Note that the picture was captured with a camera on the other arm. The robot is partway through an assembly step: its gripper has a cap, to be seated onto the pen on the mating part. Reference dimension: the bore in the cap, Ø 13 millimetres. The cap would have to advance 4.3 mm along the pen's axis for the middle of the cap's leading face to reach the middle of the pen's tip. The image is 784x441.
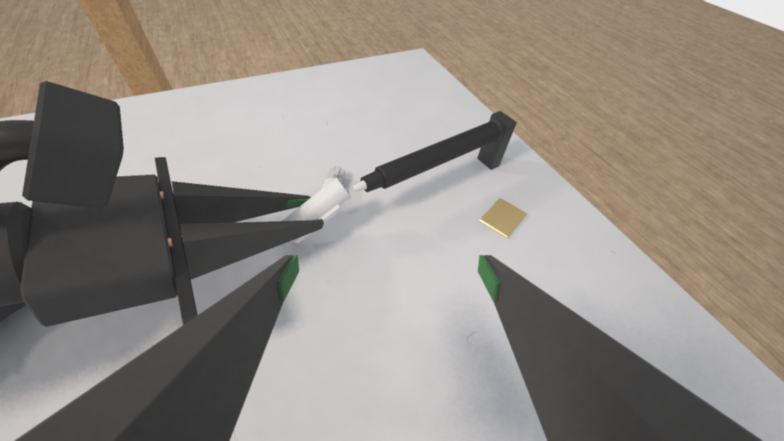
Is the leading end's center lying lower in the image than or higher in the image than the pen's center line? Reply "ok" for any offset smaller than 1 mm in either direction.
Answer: higher

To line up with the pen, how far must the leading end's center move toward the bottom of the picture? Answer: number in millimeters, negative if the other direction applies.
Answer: 3

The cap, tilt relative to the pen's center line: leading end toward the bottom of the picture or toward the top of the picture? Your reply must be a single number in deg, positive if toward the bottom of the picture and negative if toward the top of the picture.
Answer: -15.0

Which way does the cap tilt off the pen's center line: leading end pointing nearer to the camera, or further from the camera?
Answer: nearer

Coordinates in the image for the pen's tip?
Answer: [353, 189]

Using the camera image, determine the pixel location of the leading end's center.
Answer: [344, 187]

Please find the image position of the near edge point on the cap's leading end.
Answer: [344, 188]

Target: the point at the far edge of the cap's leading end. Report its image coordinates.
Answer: [344, 186]

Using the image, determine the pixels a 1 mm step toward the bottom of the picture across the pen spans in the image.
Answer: 1.5

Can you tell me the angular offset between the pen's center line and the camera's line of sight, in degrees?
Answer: 71.2

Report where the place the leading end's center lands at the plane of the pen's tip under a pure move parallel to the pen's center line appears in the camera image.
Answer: [350, 185]

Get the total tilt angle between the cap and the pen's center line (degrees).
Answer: 25.8
